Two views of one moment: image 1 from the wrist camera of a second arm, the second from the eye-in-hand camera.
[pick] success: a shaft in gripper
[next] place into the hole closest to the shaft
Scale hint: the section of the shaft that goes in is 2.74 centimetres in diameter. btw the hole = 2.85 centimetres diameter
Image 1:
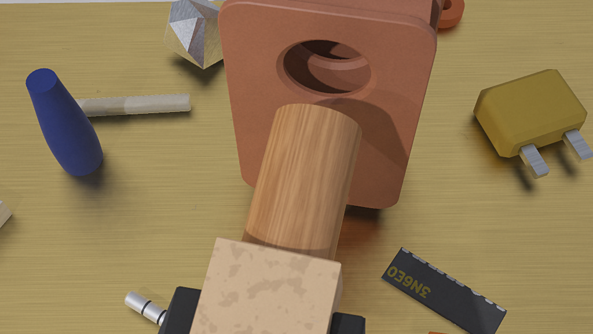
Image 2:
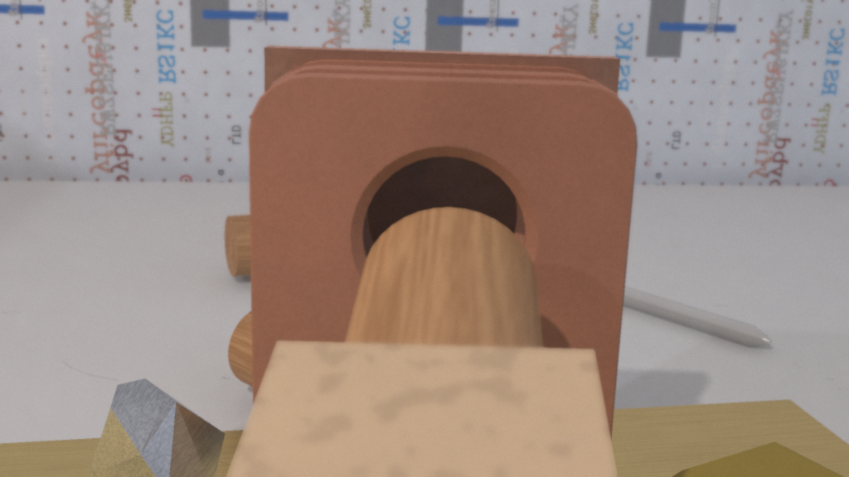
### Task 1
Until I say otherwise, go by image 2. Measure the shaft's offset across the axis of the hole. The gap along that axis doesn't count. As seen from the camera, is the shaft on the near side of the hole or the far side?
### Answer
far
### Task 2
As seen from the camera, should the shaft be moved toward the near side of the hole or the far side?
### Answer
near
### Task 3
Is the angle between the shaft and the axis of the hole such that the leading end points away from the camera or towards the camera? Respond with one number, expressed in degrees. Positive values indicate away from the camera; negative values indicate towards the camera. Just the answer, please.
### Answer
-10
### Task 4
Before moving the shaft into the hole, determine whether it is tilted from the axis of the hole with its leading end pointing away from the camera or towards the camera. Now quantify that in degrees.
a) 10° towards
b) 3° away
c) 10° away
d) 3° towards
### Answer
a
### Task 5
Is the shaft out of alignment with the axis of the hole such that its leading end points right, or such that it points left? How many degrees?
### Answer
4° right
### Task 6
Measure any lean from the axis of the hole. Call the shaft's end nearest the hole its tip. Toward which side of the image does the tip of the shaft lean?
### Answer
Right
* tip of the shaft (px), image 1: [318, 124]
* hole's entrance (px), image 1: [326, 73]
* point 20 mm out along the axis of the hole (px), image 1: [315, 125]
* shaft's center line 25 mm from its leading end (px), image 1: [299, 199]
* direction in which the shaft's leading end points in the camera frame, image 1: [0.23, -0.92, 0.33]
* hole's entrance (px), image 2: [444, 239]
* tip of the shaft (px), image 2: [449, 287]
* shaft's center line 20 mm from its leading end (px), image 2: [443, 355]
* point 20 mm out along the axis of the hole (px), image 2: [447, 272]
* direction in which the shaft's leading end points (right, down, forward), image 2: [0.06, -0.43, 0.90]
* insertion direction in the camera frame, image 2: [0.00, -0.26, 0.97]
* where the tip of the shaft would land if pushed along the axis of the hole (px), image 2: [446, 256]
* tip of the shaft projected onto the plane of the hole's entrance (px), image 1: [327, 80]
